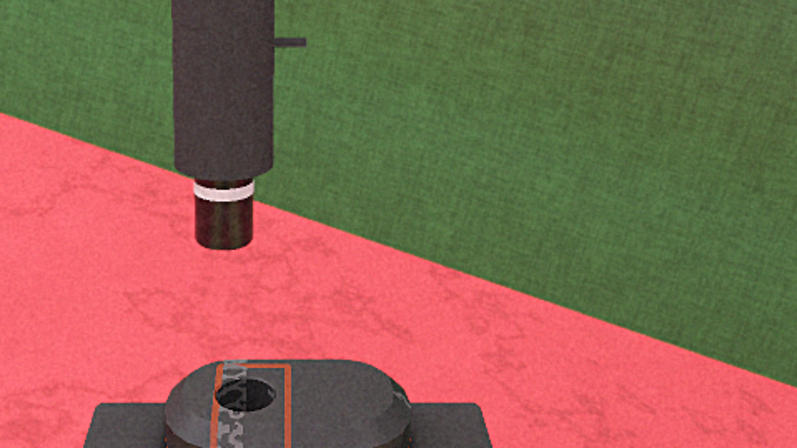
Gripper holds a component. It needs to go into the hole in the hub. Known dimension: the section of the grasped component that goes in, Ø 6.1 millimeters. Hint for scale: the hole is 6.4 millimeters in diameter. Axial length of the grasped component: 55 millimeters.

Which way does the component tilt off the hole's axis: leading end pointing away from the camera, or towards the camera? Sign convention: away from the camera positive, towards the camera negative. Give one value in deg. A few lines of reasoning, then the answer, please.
Leading end at (224, 239)
20 mm back along its center line: (223, 51)
If it were straight, that would be at (220, 53)
The difference has a component of 2.6 px away from the camera
At about 2.88 px/mm, that's 2.6 / 2.88 = 0.9 mm
Its tail end leans asin(0.9 / 20) = 3° that way, so its leading end points towards the camera
Answer: -3
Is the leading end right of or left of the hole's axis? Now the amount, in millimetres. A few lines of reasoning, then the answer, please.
Leading end at (224, 239), hole at (245, 393)
Gap along the axis ≈ 19.2 mm
Pushed straight in, it lands at (227, 399)
Its miss has a component of 18.2 px left
Scale that way ≈ 9.16 px/mm
Offset = 18.2 / 9.16 = 2.0 mm
Answer: left, 2.0 mm
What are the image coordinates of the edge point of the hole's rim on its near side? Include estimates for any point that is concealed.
(245, 410)
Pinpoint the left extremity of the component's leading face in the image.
(194, 239)
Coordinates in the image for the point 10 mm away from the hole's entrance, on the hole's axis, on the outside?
(244, 312)
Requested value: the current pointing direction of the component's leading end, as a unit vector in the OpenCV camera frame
[-0.01, 0.96, 0.26]
